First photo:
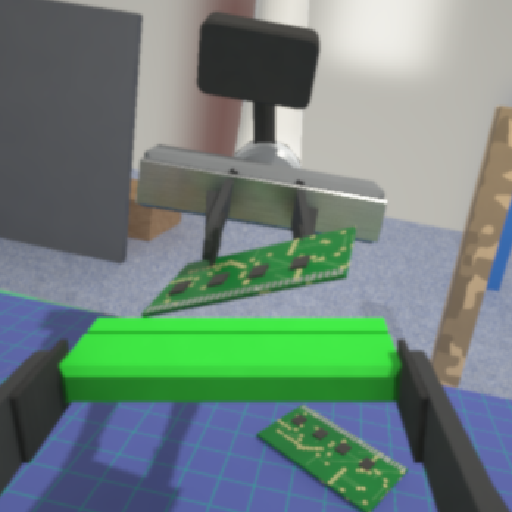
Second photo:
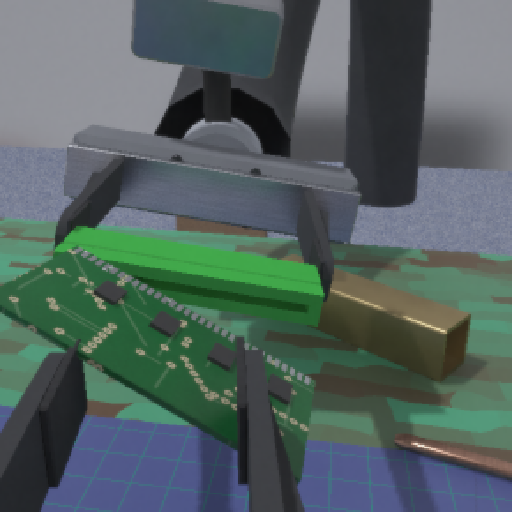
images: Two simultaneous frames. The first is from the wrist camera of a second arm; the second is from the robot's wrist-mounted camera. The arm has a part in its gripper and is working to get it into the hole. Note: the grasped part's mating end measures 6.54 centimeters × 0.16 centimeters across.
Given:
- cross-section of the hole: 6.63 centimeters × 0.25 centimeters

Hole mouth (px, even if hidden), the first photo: [241, 333]
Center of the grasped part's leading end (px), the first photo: [237, 297]
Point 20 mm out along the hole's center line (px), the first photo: [248, 300]
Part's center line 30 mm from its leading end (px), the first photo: [262, 256]
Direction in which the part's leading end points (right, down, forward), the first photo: [-0.18, 0.35, -0.92]
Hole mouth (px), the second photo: [187, 289]
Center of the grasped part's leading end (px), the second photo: [192, 314]
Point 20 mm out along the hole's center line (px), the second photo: [178, 323]
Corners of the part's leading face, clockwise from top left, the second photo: [81, 247], [311, 377], [307, 383], [79, 253]
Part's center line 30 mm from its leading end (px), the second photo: [151, 368]
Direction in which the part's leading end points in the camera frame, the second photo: [0.19, -0.18, 0.96]
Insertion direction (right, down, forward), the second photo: [0.02, -0.28, 0.96]
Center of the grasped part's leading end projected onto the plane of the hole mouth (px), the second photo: [199, 284]
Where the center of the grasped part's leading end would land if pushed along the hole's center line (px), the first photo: [229, 326]

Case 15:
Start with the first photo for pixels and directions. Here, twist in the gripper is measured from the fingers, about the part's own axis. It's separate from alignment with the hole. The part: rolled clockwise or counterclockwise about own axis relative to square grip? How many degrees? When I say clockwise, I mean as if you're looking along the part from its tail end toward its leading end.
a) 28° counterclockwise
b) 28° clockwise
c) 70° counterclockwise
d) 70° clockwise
b

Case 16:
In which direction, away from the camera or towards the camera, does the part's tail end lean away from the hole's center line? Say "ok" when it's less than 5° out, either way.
Towards

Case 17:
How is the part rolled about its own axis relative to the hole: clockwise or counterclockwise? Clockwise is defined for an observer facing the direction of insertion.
Clockwise

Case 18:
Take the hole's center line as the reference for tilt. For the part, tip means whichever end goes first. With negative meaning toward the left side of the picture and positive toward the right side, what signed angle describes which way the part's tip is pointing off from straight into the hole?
-9°

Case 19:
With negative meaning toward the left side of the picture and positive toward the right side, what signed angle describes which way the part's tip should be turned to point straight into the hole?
+9°

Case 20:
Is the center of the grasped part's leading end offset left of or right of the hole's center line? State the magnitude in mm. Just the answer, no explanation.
Left, 3 mm

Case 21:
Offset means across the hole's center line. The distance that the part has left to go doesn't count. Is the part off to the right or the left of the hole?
It's off to the left.

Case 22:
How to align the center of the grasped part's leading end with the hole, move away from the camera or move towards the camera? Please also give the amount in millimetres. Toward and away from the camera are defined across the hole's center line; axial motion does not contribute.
Away, 1 mm

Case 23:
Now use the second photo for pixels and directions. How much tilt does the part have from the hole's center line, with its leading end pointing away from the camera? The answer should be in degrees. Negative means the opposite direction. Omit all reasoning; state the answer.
3

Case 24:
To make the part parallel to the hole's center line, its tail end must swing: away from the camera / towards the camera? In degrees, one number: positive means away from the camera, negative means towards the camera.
3
